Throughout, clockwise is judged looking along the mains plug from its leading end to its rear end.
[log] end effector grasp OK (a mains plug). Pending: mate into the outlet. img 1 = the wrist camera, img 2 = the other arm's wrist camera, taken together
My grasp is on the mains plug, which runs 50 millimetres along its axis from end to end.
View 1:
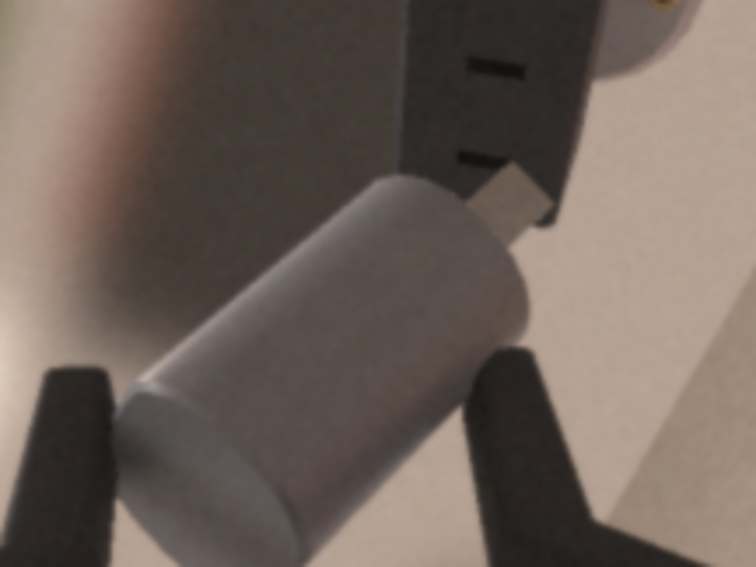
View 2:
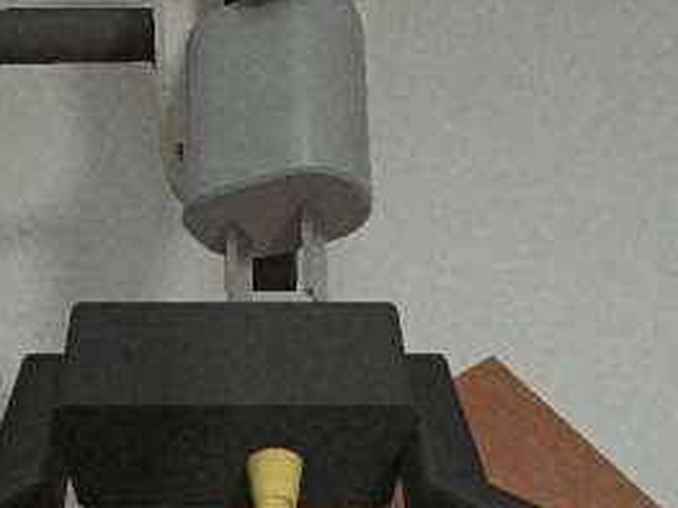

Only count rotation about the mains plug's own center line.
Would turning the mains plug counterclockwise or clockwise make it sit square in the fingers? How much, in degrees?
clockwise, 26°

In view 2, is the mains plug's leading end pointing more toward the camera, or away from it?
toward
